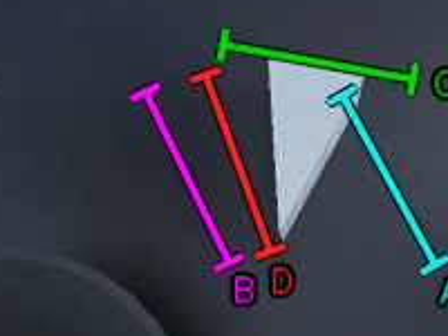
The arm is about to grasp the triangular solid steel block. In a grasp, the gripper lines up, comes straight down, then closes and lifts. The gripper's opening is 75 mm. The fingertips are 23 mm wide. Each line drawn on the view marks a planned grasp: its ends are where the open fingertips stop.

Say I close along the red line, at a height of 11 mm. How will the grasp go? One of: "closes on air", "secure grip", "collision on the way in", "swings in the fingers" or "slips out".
secure grip
